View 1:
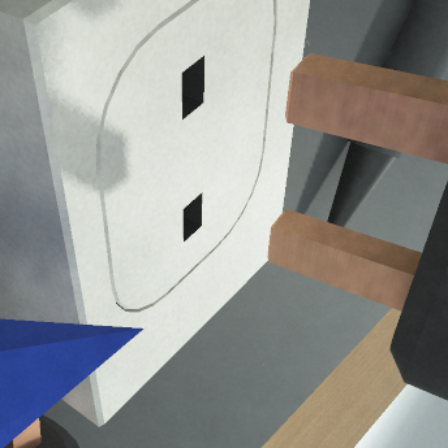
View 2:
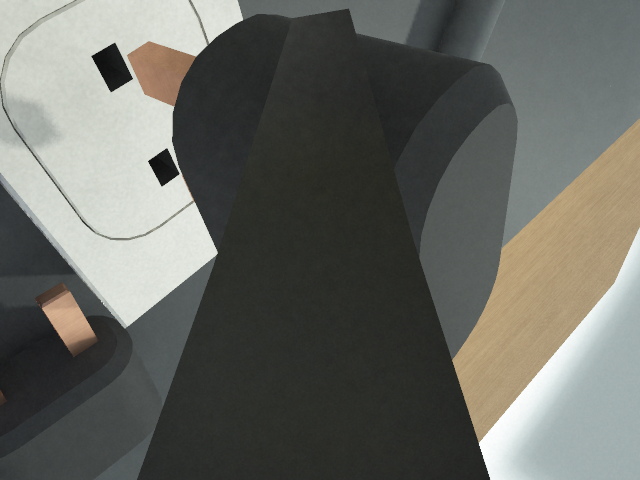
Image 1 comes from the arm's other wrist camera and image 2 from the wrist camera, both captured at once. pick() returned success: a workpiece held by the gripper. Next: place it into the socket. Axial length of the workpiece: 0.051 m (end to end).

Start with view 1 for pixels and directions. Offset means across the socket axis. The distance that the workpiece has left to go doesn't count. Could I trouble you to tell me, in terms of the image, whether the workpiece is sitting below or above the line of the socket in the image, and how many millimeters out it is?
Above, 3.1 mm
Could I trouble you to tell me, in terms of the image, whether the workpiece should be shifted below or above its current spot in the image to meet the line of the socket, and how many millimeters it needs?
Below, 3.1 mm
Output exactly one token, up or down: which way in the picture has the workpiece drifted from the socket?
up
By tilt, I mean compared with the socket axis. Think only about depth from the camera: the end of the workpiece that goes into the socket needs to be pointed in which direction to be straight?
Away from the camera
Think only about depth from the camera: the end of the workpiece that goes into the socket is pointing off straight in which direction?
Toward the camera
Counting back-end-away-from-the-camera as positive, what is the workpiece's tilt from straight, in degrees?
5 degrees
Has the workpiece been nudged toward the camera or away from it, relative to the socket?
Toward it
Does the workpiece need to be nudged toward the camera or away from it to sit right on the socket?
Away from it
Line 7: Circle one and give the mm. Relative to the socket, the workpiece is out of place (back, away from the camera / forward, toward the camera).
Forward, toward the camera, 3.1 mm
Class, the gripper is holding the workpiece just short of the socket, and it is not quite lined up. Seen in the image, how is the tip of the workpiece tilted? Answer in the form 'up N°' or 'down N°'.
down 5°
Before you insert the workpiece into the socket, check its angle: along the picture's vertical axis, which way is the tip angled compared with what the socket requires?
Down
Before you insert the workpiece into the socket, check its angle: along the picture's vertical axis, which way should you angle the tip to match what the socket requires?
Up
